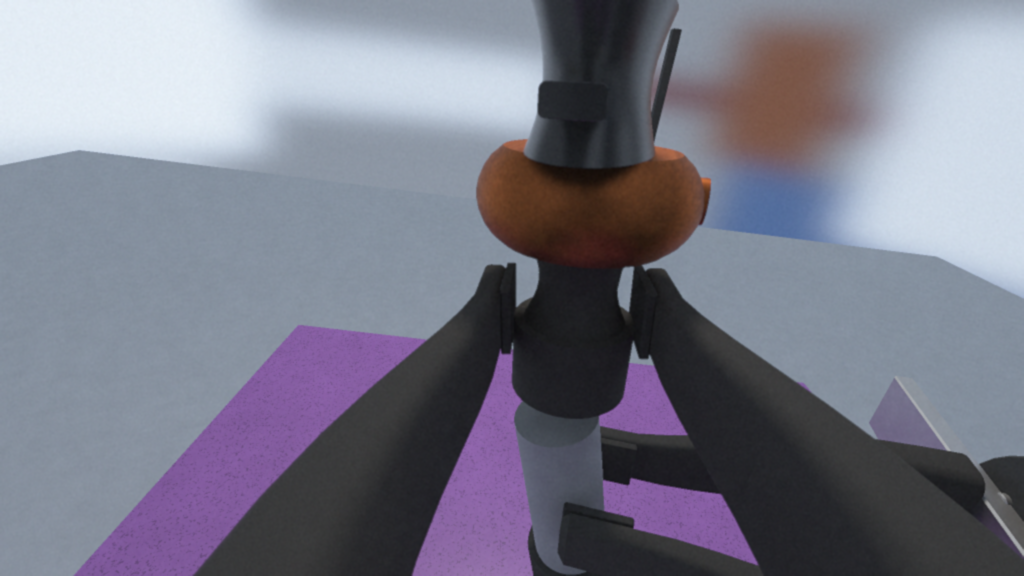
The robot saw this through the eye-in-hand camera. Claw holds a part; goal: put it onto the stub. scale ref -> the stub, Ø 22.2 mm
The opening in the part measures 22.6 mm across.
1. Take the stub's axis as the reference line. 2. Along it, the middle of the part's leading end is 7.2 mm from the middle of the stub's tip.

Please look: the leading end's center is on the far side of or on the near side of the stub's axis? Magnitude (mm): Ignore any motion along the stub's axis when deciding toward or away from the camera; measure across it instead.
4 mm to the far side

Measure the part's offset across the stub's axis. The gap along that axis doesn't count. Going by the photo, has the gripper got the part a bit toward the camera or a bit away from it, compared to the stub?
A bit away from the camera, 4 mm.

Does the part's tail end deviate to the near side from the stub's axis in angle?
no

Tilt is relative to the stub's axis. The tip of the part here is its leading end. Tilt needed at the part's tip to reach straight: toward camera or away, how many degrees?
Away, 3°

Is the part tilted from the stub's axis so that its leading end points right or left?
left

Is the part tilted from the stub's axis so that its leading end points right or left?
left
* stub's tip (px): [556, 414]
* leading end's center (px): [567, 382]
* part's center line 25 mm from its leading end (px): [576, 295]
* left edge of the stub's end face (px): [514, 418]
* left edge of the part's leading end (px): [511, 379]
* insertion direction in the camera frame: [0.13, 0.88, 0.47]
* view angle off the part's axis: 55 degrees
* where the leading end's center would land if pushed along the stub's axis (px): [569, 403]
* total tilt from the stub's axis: 10 degrees
